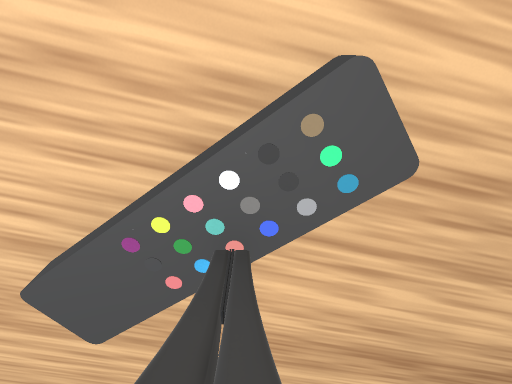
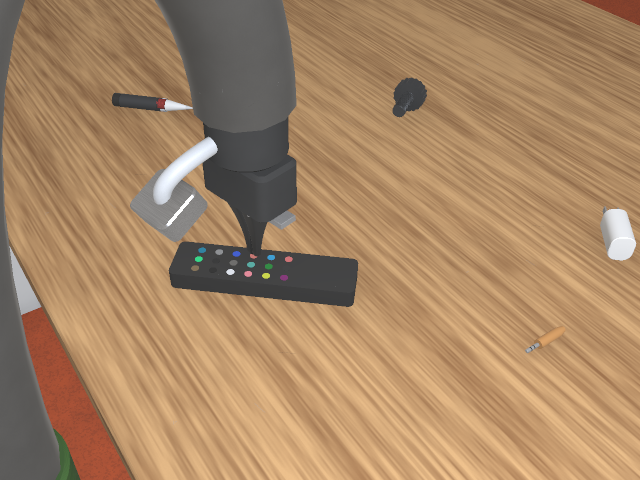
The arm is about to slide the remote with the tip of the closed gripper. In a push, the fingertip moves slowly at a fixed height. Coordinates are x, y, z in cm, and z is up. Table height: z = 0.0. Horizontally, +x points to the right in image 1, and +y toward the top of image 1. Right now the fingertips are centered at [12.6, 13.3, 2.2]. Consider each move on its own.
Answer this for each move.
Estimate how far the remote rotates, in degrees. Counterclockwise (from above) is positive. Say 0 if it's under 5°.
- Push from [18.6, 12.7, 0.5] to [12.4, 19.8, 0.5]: 40
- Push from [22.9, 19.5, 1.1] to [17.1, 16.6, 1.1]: 0
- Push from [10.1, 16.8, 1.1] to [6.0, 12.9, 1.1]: 0
